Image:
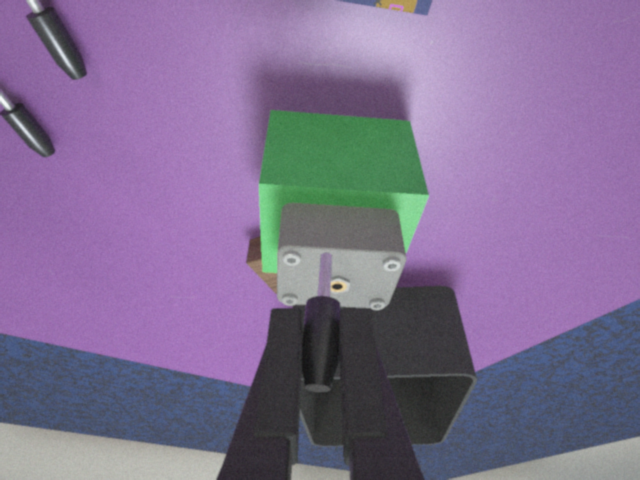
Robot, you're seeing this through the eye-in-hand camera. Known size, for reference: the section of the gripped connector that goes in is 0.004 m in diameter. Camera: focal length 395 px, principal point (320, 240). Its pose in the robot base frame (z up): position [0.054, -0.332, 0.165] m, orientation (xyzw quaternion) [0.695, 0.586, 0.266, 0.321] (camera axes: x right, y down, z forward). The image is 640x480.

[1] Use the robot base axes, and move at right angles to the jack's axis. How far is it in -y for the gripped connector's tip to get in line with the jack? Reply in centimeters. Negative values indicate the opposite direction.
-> 0.07
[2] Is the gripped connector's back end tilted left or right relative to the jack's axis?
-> Left
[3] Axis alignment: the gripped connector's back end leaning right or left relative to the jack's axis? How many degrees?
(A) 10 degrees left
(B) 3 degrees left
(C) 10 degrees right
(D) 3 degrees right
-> B
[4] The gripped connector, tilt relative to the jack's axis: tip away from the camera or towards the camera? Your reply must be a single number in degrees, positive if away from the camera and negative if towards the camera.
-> -4
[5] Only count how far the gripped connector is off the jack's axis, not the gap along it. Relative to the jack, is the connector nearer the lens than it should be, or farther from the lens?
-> Nearer
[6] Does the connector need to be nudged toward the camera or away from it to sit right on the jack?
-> Away from it
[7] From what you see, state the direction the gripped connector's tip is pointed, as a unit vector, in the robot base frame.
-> [-0.06, 0.07, -1.00]
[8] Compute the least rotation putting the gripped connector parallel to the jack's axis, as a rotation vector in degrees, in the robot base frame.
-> [-4, -4, 0]
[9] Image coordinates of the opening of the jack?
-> (337, 286)
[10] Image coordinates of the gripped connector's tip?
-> (326, 254)
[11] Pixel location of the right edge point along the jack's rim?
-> (343, 286)
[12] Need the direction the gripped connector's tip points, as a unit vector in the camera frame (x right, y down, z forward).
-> [0.06, -0.80, 0.59]
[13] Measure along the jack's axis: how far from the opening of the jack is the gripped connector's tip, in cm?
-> 0.85 cm
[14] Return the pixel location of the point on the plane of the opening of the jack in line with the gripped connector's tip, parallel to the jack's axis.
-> (326, 235)
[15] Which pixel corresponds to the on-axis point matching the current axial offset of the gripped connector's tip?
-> (337, 305)
